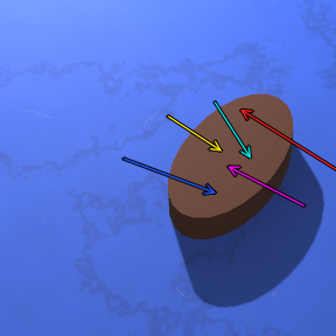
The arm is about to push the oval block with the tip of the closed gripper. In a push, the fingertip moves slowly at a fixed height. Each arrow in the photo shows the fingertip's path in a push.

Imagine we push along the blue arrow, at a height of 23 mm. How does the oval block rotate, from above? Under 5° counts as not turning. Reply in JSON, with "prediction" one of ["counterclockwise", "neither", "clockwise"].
{"prediction": "counterclockwise"}
